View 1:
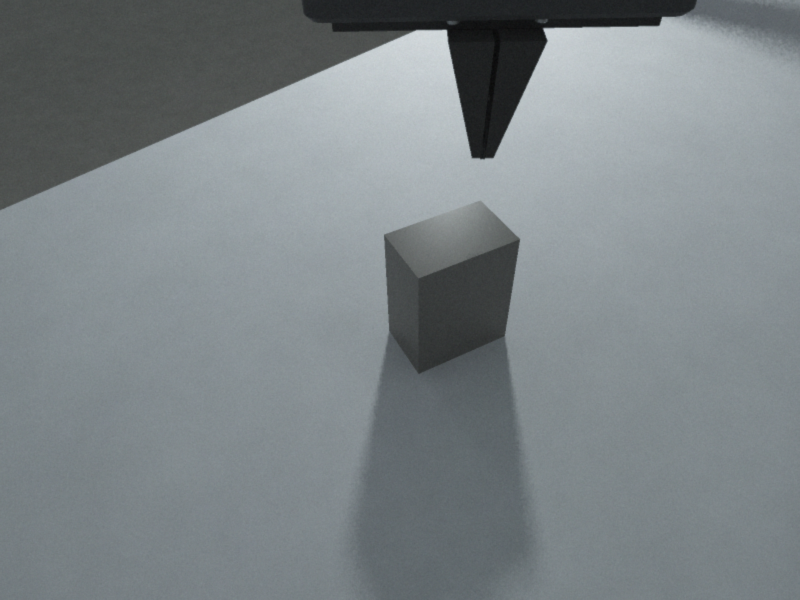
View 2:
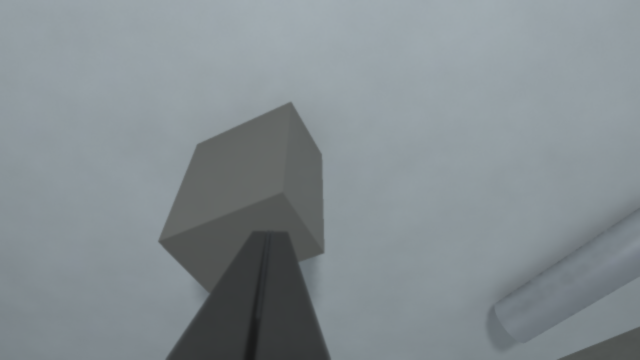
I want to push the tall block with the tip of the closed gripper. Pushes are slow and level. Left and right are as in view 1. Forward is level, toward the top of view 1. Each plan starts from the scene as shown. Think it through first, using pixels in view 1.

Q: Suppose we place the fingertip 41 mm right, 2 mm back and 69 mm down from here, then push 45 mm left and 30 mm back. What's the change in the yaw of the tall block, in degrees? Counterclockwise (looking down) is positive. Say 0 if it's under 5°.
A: Center of mass: (448, 289)
Path: (544, 257) to (469, 297)
Looking along the push, its line passes 8 mm left of the center of mass.
Pushing on the left turns it clockwise.
Answer: -28

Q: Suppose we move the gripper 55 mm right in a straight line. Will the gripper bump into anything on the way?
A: Path of the gripper's tip: (481, 151) to (595, 148)
Height above the table: 101 mm to 101 mm
Nothing is in the way.
Answer: No.
